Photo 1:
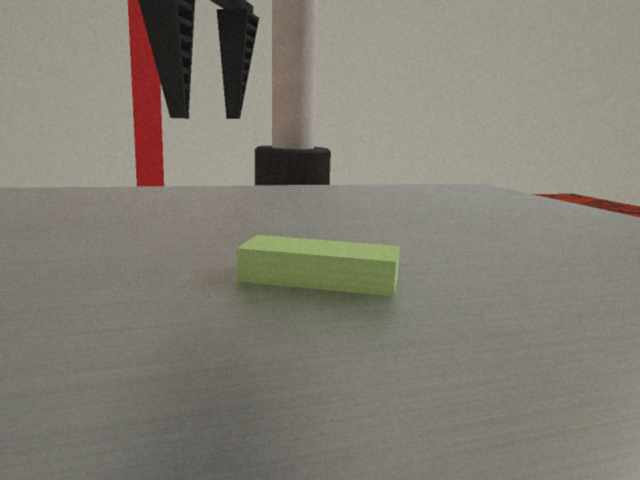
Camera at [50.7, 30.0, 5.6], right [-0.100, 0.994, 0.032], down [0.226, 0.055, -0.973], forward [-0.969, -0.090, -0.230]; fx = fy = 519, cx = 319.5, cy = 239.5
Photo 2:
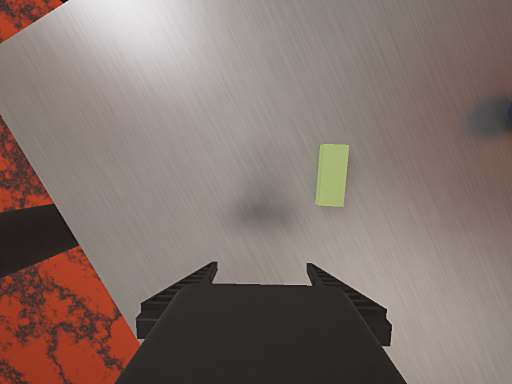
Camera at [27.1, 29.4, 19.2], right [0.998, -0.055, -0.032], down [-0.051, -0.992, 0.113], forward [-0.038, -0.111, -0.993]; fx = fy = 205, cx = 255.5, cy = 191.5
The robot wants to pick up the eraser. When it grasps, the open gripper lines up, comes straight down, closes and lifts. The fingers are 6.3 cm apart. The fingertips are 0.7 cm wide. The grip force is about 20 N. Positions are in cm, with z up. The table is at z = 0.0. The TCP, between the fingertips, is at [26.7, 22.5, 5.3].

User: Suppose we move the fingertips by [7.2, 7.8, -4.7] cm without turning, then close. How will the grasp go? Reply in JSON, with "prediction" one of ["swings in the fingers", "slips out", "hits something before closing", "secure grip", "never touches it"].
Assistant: {"prediction": "secure grip"}

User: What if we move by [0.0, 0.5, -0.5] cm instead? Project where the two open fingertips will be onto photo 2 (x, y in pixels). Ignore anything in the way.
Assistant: [218, 256] and [304, 257]

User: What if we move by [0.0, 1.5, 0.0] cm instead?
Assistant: [216, 245] and [305, 247]
